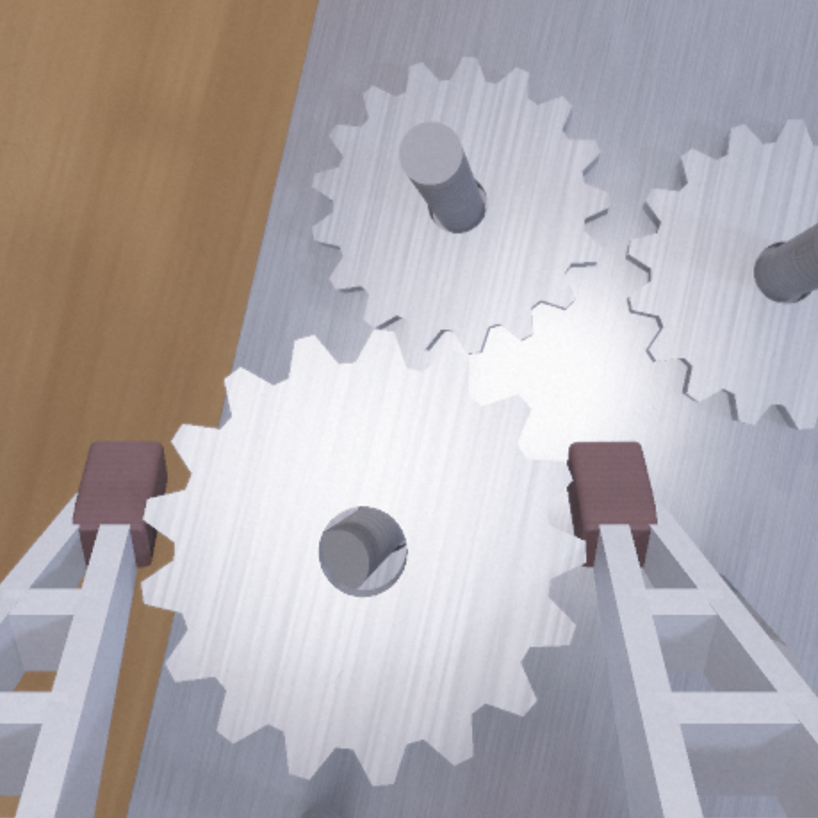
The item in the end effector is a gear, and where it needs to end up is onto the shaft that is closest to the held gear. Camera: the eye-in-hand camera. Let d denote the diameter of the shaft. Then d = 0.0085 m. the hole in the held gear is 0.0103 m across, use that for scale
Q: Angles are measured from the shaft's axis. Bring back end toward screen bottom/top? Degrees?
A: Toward screen bottom, 4°
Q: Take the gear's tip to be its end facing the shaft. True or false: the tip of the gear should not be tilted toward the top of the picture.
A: False
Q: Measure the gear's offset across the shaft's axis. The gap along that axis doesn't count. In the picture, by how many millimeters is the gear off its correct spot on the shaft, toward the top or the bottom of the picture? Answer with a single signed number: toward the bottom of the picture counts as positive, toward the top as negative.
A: -3.6 mm
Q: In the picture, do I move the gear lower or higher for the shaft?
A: Move it lower in the picture.
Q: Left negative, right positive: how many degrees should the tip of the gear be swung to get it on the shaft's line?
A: 8°
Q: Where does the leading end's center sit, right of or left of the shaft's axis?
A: right
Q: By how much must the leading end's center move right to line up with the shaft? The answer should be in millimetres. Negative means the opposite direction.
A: -5.3
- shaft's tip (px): (336, 562)
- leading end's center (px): (364, 546)
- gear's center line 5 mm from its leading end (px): (363, 549)
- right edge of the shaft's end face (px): (369, 563)
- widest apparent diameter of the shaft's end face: 66 px
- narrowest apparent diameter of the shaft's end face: 63 px
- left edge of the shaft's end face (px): (304, 562)
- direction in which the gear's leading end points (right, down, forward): [0.00, 0.16, 0.99]
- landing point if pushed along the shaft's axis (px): (376, 535)
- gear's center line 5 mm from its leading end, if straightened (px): (357, 552)
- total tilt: 9°
